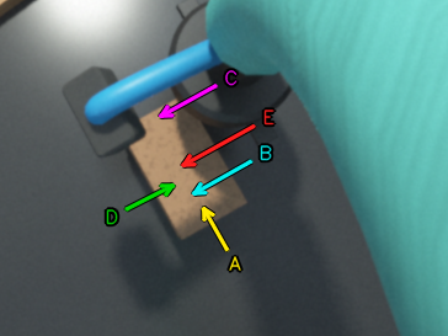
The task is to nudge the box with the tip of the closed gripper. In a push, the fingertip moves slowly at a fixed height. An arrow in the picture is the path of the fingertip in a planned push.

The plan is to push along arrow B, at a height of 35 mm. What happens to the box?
It slides, and turns clockwise by about 25° (seen from above).
